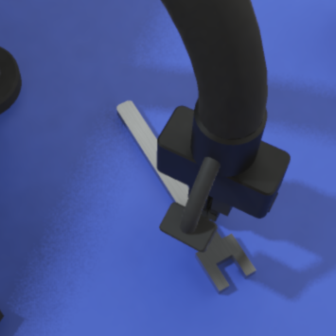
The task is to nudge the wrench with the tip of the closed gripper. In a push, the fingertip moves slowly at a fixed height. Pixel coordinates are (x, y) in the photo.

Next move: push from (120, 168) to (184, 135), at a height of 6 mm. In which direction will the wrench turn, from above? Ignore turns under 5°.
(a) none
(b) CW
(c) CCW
b
